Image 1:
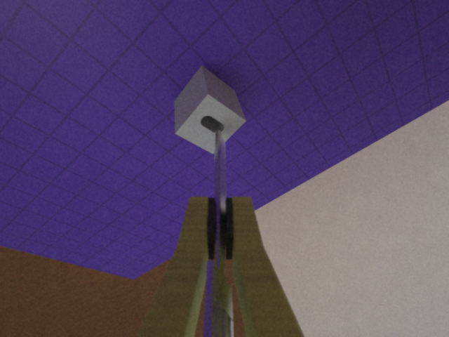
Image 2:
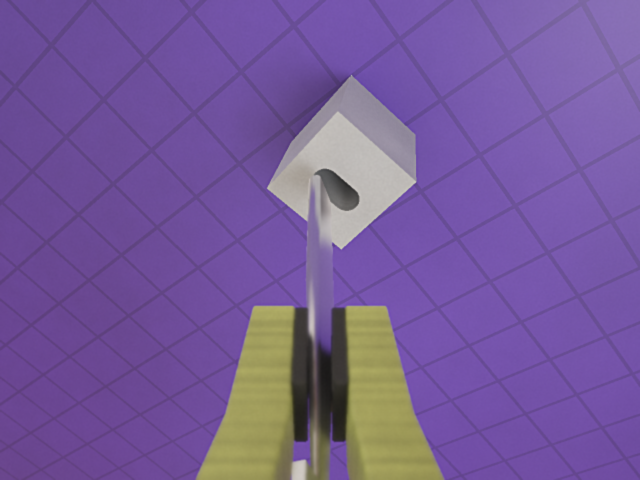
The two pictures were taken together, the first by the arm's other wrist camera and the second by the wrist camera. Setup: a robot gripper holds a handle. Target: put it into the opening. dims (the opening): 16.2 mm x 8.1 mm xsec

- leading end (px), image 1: (220, 134)
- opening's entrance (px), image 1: (212, 124)
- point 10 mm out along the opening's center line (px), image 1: (214, 134)
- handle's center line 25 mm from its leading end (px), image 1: (220, 159)
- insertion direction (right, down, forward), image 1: [-0.14, -0.69, 0.71]
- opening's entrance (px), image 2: (335, 190)
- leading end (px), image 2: (320, 185)
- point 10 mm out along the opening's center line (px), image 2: (331, 205)
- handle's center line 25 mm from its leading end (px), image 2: (320, 238)
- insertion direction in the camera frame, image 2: [0.14, -0.51, 0.85]
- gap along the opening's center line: 5.5 mm
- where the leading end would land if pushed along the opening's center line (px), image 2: (322, 177)
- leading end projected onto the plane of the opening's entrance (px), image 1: (219, 129)
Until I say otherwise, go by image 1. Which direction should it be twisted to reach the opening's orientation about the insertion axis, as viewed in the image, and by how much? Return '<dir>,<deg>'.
counterclockwise,31
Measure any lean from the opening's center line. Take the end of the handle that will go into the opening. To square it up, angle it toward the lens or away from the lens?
Toward the lens
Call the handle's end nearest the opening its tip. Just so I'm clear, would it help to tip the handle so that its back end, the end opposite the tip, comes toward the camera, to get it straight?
No
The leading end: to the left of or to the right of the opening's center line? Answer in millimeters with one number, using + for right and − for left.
3.2
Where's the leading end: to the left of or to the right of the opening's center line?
right
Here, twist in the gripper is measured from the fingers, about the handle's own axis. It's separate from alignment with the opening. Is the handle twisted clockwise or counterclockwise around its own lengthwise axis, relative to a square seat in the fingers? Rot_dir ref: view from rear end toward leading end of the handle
counterclockwise
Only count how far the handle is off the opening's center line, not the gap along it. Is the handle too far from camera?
Yes
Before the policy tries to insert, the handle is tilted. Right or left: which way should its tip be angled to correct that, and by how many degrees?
Left, 7 degrees
